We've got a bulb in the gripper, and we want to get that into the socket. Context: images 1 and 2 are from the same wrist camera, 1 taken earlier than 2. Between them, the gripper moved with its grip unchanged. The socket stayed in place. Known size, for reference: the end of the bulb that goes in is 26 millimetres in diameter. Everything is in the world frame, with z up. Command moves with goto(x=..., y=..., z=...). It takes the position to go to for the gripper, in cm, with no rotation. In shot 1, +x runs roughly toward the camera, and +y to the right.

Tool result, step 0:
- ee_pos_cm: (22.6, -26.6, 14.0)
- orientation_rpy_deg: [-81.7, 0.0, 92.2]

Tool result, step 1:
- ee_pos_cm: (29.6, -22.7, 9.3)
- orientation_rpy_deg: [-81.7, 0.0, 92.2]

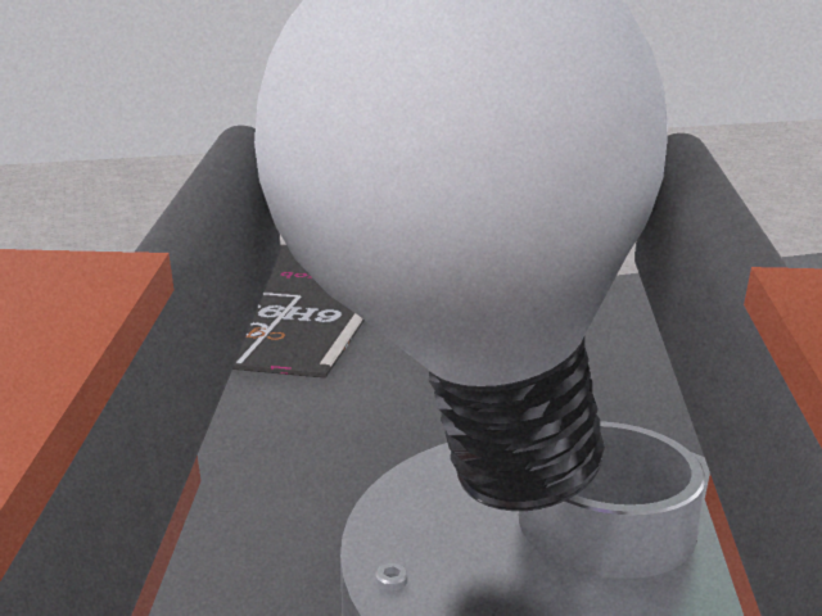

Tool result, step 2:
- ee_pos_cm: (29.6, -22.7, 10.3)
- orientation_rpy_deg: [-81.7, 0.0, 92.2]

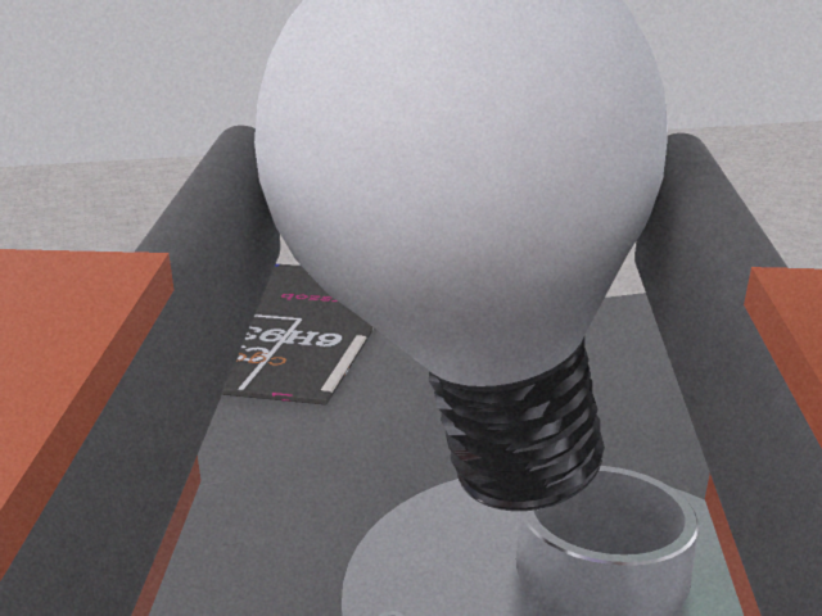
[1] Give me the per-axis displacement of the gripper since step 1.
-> (0.0, 0.0, 1.0)
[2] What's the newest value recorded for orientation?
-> [-81.7, 0.0, 92.2]
